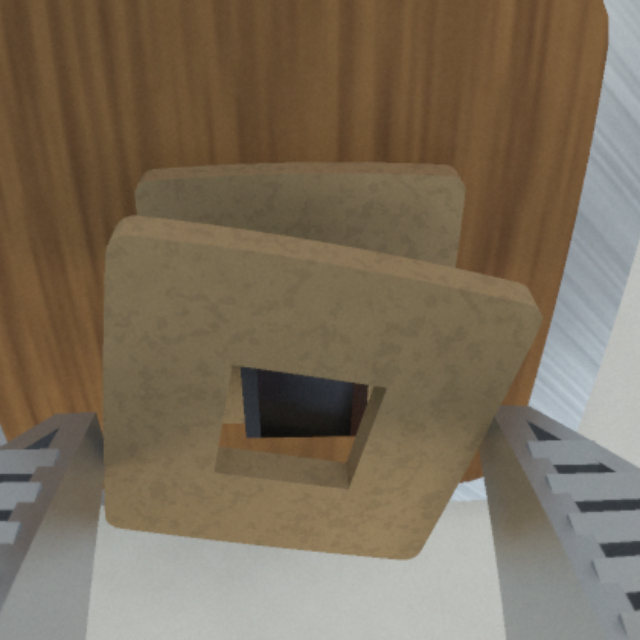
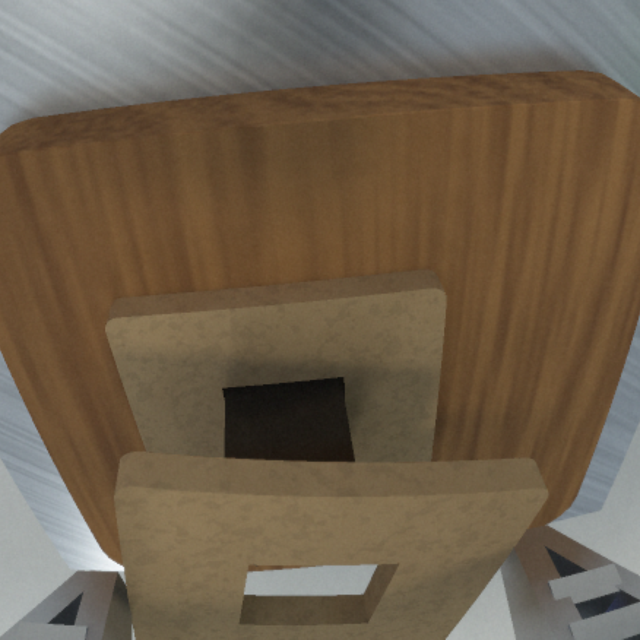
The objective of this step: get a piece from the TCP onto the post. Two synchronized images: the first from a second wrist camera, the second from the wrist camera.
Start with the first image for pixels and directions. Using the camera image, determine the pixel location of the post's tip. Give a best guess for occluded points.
(305,403)
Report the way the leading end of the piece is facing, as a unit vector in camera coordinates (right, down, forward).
[0.01, -0.72, 0.69]
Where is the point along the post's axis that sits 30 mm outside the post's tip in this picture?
(313,635)
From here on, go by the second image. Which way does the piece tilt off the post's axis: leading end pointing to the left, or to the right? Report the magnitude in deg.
0.0°
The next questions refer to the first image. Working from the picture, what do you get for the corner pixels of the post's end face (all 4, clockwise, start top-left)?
(256,367), (354,366), (350,436), (261,437)
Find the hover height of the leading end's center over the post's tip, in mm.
2.6
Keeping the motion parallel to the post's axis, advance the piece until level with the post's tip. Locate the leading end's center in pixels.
(294,390)
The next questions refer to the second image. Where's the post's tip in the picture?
(297,540)
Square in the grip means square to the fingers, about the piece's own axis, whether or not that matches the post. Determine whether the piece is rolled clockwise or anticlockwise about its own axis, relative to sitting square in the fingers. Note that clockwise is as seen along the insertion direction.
clockwise
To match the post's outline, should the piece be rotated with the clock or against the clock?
against
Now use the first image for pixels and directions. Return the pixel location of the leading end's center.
(295,405)
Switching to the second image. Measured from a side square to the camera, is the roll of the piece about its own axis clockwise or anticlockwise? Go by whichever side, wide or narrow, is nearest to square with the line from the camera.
clockwise
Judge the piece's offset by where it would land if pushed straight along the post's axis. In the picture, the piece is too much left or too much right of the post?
Too much right
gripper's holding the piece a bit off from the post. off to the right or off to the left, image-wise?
to the right
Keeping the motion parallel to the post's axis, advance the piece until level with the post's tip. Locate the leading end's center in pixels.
(309,547)
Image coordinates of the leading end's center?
(311,566)
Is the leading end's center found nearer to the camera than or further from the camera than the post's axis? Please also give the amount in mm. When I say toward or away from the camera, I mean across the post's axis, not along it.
1.9 mm further
